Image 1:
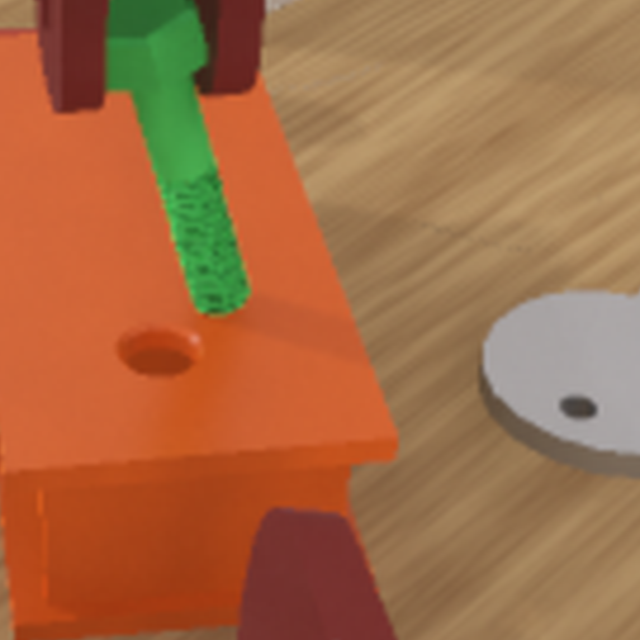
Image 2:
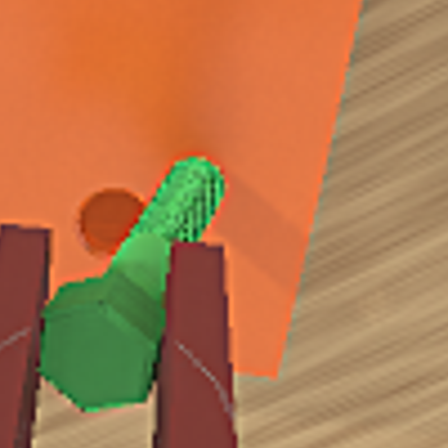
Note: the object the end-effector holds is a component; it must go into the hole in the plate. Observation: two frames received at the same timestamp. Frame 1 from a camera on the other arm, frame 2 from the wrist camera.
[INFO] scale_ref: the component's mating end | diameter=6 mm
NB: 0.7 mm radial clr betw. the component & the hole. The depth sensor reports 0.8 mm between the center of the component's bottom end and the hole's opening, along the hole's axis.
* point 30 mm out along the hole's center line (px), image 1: (162, 81)
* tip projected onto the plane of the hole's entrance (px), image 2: (196, 180)

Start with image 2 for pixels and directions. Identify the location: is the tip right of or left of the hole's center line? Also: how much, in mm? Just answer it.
right, 7.9 mm

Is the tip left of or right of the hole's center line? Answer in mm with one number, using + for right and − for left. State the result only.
7.9
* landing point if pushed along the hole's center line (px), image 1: (221, 303)
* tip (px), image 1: (221, 296)

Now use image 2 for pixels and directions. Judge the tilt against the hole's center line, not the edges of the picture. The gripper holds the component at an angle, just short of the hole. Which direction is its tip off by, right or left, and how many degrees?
Right, 14 degrees

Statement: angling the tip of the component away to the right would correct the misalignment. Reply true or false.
false
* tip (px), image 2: (196, 183)
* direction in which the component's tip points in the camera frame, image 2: [0.22, -0.35, 0.91]
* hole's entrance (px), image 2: (115, 225)
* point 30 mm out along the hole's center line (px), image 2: (100, 391)

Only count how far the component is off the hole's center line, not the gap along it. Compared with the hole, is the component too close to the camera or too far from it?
Too close

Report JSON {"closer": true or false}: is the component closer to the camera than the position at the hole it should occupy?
{"closer": true}
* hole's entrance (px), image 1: (159, 349)
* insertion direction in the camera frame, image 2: [-0.02, -0.37, 0.93]
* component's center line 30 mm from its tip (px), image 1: (151, 51)
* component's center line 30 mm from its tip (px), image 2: (108, 333)

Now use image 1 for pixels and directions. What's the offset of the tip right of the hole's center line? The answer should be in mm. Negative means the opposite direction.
5.9

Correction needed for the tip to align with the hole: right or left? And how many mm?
left, 5.9 mm
